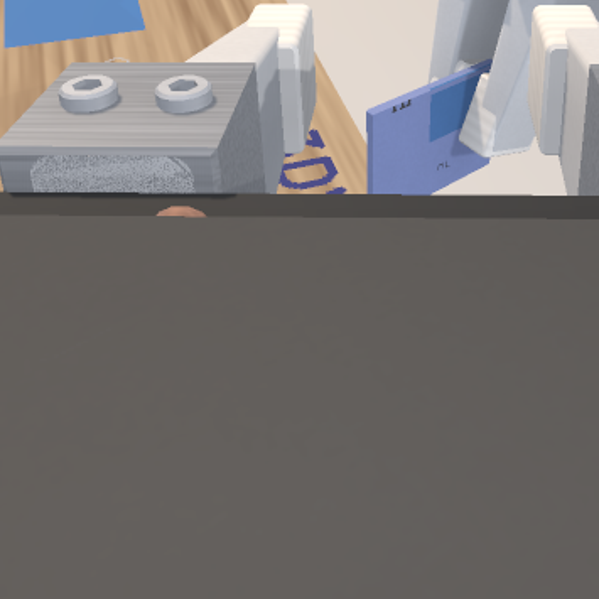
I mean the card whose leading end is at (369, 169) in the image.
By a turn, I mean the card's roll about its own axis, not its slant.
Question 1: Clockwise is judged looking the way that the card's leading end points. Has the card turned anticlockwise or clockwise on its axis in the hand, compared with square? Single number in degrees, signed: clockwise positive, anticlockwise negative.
5
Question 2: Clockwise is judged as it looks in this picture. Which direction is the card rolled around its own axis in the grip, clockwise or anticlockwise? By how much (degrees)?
Anticlockwise, 5°
